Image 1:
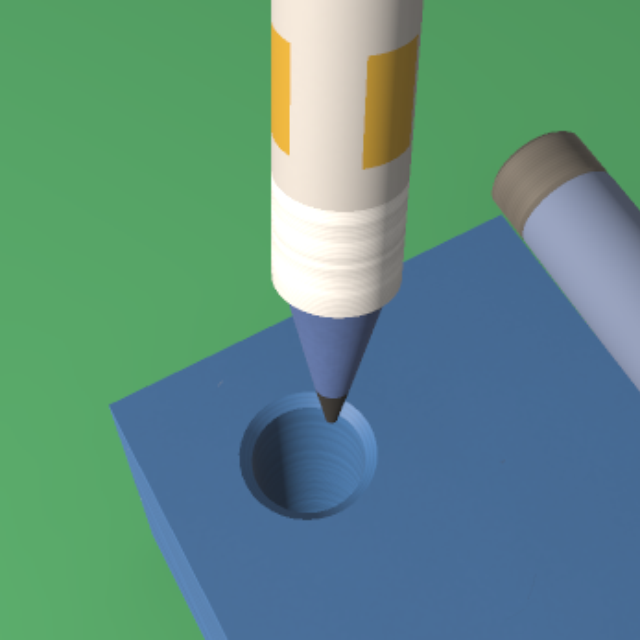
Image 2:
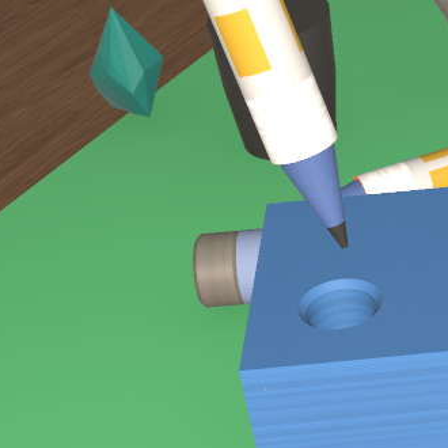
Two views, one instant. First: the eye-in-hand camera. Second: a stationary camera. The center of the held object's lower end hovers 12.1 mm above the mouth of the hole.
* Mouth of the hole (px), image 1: (308, 453)
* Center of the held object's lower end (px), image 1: (331, 418)
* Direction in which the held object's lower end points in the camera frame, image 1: [-0.04, 0.80, 0.60]
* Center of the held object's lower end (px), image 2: (345, 246)
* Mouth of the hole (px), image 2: (340, 303)
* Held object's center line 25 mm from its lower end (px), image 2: (298, 133)
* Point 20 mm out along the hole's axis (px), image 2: (325, 219)
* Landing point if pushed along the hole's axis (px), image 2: (353, 296)
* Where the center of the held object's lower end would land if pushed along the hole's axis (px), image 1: (332, 463)
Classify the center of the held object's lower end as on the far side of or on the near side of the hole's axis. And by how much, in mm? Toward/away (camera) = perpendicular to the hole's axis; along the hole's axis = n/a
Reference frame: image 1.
1.4 mm to the near side
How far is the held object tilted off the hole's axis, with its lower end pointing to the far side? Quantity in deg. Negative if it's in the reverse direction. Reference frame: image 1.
-17
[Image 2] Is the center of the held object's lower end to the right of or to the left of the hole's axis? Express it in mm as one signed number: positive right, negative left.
2.8
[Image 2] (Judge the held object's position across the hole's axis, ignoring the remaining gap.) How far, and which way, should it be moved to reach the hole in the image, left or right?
2.8 mm left
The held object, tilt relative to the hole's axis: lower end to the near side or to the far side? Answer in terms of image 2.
Near side
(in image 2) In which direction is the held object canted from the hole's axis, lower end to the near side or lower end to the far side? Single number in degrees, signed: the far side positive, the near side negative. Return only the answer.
-12
